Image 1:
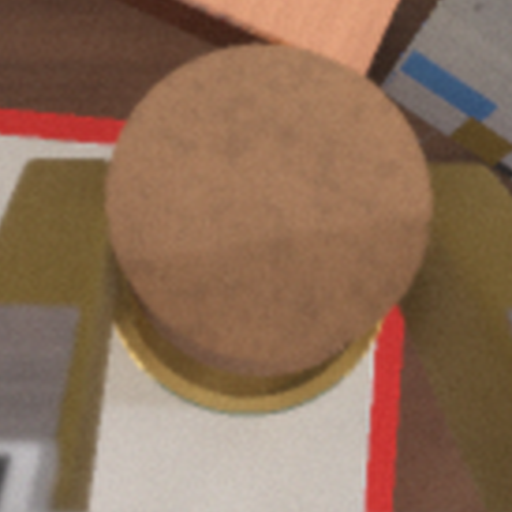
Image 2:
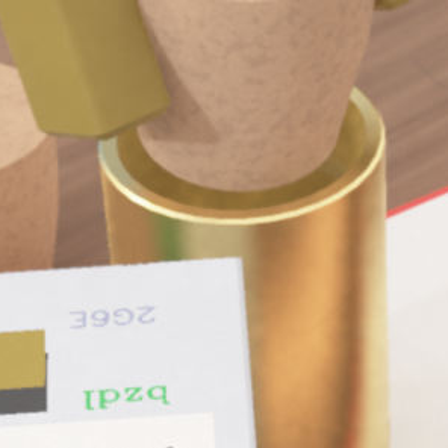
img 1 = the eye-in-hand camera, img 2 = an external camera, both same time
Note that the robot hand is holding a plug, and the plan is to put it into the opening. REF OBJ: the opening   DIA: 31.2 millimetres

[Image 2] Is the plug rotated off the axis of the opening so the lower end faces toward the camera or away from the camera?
away
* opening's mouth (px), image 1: (247, 267)
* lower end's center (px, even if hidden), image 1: (250, 267)
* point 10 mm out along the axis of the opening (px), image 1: (252, 259)
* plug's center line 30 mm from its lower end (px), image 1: (268, 199)
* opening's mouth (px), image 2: (241, 135)
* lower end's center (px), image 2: (238, 123)
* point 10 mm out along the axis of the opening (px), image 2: (237, 67)
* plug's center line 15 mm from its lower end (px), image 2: (241, 26)
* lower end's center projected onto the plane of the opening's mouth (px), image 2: (238, 135)
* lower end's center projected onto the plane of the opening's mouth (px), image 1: (249, 268)
